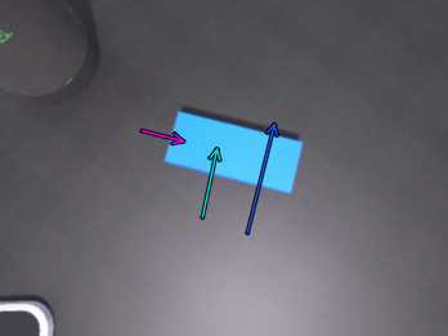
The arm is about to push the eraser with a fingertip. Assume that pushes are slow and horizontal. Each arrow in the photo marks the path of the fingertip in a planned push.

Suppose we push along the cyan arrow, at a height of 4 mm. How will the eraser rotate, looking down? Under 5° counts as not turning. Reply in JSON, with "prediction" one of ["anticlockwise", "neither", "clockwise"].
{"prediction": "clockwise"}
